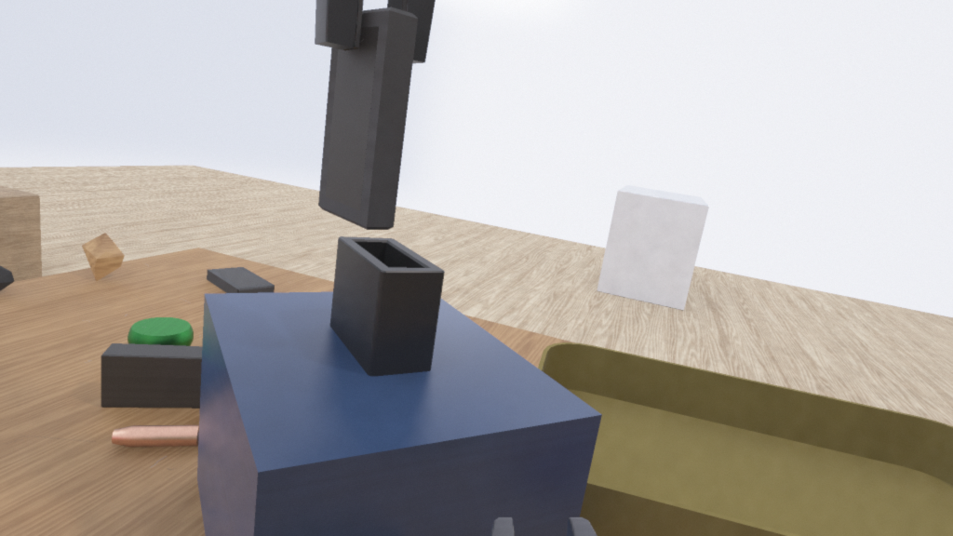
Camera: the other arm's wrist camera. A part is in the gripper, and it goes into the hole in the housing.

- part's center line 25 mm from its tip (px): [361, 139]
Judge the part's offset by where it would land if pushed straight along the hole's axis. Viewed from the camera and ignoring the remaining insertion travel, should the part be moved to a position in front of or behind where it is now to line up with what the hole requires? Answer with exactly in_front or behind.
behind
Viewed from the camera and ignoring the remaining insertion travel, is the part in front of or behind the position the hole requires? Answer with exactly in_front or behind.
in_front
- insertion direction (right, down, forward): [-0.15, 0.96, 0.23]
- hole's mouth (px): [388, 252]
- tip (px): [353, 219]
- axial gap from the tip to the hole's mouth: 10.9 mm
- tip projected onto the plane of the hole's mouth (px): [350, 252]
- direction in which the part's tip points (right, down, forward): [-0.15, 0.96, 0.23]
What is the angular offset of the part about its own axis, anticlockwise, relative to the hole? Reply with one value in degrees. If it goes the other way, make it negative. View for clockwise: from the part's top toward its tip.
10.2
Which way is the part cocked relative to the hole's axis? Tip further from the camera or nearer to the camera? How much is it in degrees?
0.0°
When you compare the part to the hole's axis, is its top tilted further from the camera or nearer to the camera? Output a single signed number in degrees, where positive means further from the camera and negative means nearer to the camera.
0.0
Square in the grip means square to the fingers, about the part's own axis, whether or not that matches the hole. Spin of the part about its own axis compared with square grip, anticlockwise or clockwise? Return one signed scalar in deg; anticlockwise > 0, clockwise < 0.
10.2
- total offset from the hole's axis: 13.7 mm
